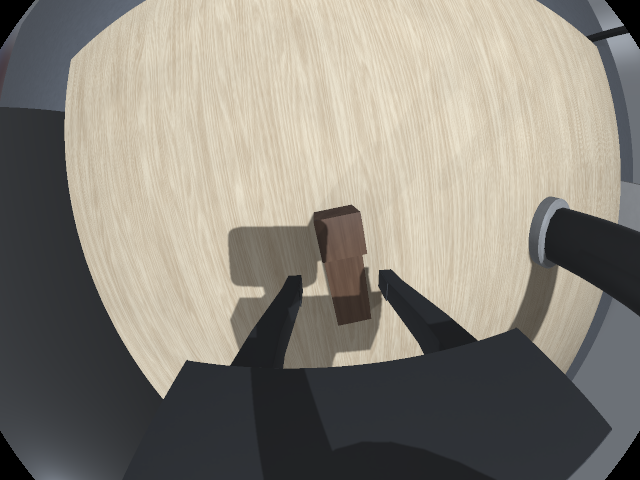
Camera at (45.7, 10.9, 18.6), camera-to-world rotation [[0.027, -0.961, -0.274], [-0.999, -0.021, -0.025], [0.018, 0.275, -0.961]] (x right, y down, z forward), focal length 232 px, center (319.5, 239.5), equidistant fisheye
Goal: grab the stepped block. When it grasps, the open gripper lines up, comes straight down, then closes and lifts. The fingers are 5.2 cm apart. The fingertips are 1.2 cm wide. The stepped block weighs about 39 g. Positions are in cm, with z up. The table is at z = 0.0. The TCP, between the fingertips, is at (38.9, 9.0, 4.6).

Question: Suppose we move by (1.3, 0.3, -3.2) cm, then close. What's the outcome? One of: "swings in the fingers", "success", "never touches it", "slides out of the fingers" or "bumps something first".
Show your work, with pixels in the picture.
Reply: Open fingertips: (300, 250) and (366, 246)
Their height above the table: 1.4 cm
Way in: clear.
The fingers overlap it by 2.4 cm from their tips.
Width at the pads: 3.2 cm
Once gripped, the pads press on it about 5° from head-on.
Weight: about 39 g
Center of mass: (343, 257), 1.0 cm horizontally from the middle of where it's gripped
The pads can hold that.
Answer: success

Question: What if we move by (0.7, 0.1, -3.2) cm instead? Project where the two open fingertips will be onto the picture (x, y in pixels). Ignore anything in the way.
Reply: (302, 256) and (367, 252)

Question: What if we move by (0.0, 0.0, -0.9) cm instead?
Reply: (302, 277) and (375, 272)

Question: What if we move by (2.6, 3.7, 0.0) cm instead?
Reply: (245, 244) and (325, 240)

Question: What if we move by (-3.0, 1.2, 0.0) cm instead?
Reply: (286, 318) and (358, 314)
